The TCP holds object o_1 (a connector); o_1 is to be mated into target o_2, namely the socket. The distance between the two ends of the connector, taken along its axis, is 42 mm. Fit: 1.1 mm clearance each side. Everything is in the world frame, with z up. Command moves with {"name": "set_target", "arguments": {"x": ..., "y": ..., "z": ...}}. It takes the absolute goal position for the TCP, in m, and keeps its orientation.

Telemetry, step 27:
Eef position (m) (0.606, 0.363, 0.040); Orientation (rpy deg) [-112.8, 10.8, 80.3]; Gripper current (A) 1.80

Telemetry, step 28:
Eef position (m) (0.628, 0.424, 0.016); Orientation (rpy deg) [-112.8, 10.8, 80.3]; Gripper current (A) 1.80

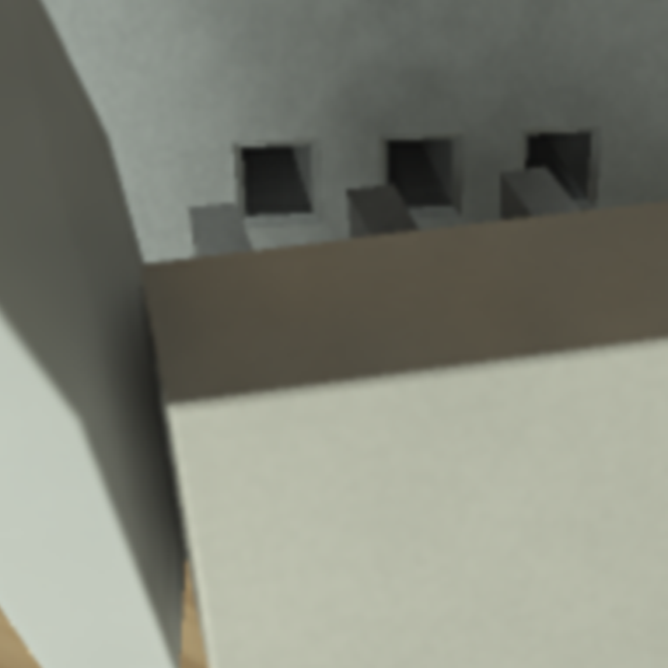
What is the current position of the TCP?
(0.628, 0.424, 0.016)
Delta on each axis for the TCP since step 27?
(0.022, 0.061, -0.024)
